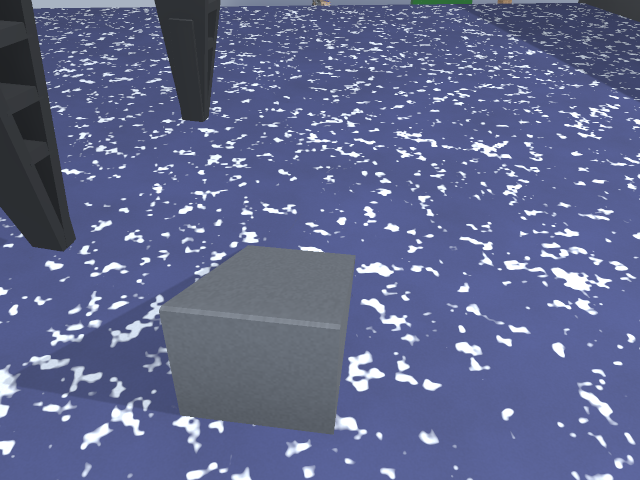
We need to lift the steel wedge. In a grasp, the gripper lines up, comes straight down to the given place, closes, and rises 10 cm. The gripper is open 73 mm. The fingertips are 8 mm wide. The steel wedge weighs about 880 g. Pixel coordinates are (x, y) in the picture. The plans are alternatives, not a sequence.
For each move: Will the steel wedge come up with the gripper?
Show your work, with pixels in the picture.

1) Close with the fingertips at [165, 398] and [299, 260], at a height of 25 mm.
Way in: clear.
The fingers overlap it by 20 mm from their tips.
They meet a corner or a slope.
That's too steep for friction to hold.
Answer: No.

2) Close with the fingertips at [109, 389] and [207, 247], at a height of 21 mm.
Way in: clear.
Between the pads: nothing. They close 6 mm to the side of it.
Answer: No.
